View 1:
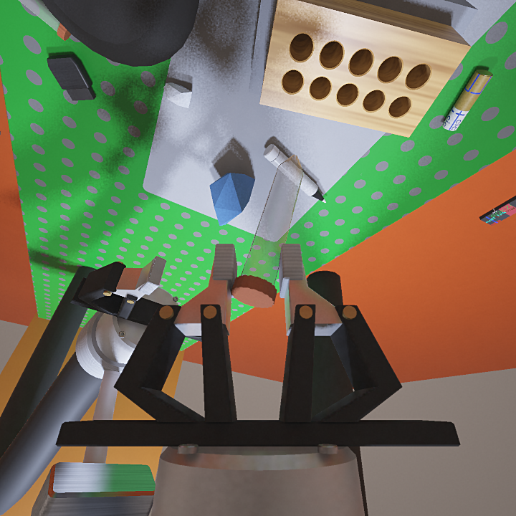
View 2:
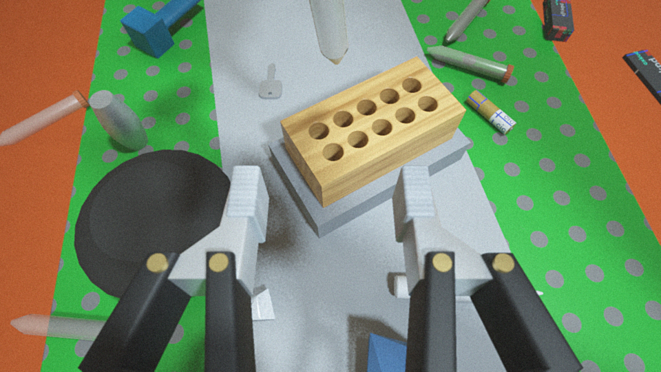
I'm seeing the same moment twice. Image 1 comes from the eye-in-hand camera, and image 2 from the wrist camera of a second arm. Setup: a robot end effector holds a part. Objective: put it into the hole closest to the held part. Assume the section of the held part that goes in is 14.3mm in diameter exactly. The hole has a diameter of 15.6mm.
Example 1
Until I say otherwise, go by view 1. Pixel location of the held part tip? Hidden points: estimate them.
[294, 157]

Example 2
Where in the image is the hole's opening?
[292, 82]

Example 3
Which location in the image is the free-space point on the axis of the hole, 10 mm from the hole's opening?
[292, 88]

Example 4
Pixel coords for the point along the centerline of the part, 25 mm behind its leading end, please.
[285, 188]

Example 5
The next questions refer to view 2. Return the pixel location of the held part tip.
[336, 61]

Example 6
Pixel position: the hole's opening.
[333, 151]

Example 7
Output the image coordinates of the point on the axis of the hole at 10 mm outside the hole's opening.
[333, 144]

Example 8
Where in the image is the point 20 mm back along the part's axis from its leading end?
[332, 36]

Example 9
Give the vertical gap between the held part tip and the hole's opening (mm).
90.1

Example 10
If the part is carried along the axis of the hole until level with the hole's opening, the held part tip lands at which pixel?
[336, 151]

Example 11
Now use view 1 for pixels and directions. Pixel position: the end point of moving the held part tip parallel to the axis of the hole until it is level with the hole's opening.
[295, 84]

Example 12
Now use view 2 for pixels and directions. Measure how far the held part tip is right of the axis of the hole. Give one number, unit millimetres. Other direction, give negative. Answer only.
2.3

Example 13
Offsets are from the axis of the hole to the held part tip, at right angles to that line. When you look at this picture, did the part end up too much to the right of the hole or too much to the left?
right

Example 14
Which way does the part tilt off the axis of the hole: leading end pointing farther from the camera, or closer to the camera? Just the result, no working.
farther

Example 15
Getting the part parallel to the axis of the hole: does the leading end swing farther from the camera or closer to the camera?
closer

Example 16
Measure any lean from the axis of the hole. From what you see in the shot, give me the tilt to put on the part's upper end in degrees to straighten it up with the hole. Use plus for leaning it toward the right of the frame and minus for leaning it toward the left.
6°

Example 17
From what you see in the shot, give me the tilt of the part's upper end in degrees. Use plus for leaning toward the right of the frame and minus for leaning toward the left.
-6°
